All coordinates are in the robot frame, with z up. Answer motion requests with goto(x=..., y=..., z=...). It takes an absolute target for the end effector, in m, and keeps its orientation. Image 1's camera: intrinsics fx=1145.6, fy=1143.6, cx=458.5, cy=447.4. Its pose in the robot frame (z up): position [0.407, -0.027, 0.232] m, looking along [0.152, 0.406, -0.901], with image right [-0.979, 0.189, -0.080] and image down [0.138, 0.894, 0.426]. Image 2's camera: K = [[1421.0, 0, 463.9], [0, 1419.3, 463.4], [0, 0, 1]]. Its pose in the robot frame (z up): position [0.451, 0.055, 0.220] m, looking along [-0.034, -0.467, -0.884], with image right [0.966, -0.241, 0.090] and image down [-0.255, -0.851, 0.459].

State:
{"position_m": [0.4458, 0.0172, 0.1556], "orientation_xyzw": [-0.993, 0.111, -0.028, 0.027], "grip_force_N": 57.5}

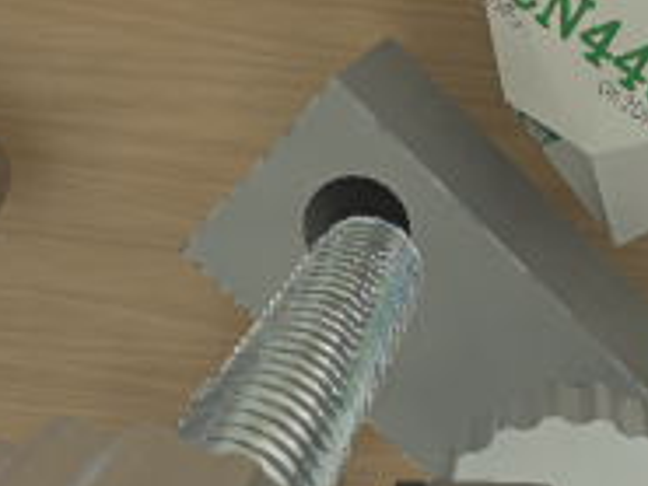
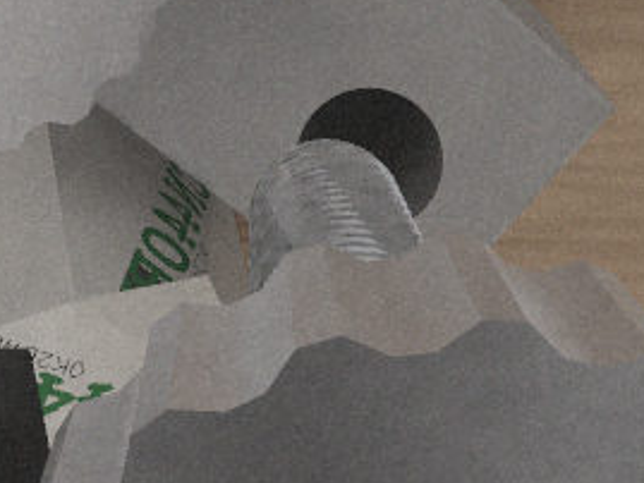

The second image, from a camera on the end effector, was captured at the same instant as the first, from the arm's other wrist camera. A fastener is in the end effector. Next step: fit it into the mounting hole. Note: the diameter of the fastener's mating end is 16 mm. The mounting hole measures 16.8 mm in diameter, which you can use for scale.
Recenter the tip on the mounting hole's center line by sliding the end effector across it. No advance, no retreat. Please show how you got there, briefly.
Now at [0.4458, 0.0172, 0.1556]
Move by [0.0048, -0.0013, 0.0000]
x: 0.4458 + 0.0048 = 0.4506
y: 0.0172 - 0.0013 = 0.0159
z: 0.1556 + 0.0000 = 0.1556
Answer: goto(x=0.4506, y=0.0159, z=0.1556)
